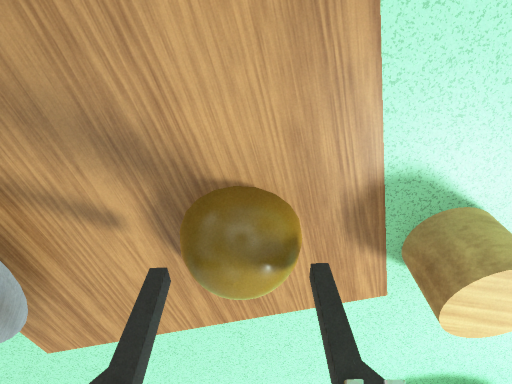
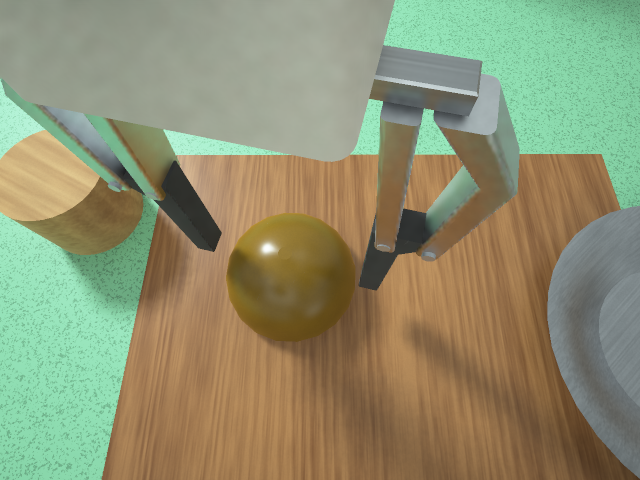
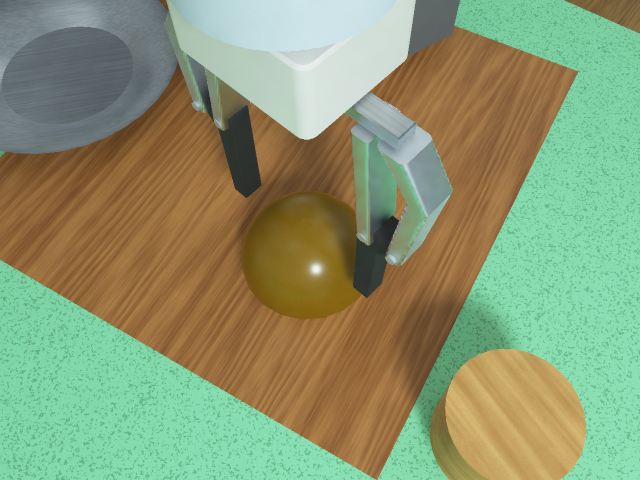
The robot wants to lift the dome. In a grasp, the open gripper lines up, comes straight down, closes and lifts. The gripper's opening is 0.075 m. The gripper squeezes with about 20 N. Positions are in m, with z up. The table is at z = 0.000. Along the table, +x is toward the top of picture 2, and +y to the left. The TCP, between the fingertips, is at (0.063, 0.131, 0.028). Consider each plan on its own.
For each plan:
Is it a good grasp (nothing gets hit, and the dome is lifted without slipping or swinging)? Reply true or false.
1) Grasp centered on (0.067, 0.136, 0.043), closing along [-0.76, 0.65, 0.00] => false
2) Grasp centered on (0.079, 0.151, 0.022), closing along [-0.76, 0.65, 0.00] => false
